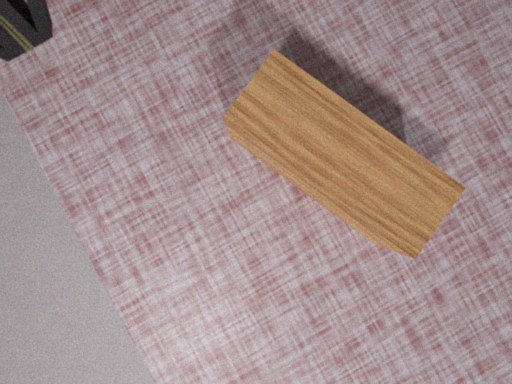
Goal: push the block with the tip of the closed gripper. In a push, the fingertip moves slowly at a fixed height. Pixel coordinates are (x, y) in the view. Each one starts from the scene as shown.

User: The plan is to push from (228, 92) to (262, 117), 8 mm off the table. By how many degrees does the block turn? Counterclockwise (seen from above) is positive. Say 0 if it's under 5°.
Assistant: 0

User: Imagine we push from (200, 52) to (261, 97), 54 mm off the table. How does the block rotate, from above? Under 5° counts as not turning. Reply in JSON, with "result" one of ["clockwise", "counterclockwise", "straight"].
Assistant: {"result": "straight"}
